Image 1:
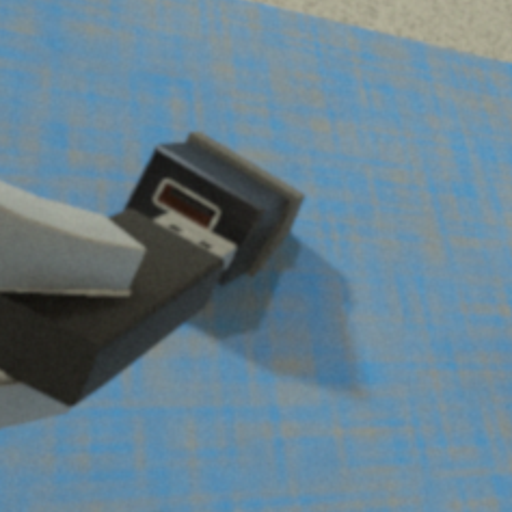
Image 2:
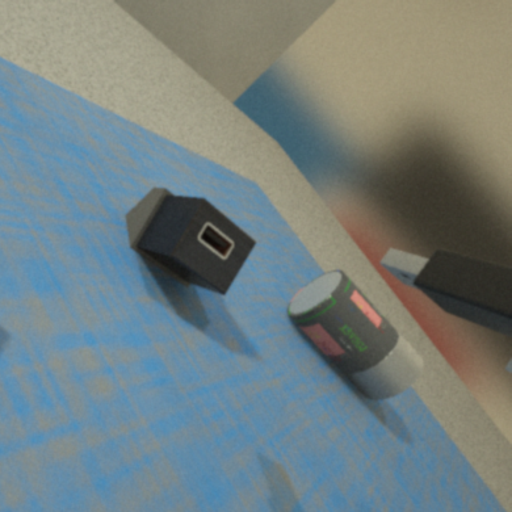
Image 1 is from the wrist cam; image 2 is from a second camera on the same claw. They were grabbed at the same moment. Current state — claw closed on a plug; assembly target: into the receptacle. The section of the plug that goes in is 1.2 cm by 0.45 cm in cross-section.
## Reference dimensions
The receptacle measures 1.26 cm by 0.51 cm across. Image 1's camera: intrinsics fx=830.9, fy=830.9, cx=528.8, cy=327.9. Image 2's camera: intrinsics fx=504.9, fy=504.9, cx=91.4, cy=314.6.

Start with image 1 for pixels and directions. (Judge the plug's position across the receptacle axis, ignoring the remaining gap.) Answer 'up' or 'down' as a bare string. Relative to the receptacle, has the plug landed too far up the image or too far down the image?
down
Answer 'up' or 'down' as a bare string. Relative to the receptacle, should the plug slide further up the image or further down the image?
up
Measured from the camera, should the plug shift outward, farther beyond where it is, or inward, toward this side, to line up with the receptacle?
Outward
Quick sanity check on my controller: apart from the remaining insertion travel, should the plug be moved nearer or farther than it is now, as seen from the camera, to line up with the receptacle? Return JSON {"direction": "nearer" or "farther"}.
{"direction": "farther"}
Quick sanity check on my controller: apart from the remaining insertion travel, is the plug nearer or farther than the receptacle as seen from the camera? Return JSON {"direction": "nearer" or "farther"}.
{"direction": "nearer"}
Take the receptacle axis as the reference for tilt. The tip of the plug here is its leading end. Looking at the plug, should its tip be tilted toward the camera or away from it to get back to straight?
away
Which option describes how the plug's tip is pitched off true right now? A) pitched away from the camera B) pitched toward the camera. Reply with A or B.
B
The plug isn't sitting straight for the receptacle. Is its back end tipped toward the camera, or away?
Away
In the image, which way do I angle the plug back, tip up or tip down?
Tip down
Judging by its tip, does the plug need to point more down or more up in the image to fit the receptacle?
down
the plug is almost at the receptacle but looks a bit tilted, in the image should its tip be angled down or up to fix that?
its tip should be angled down.
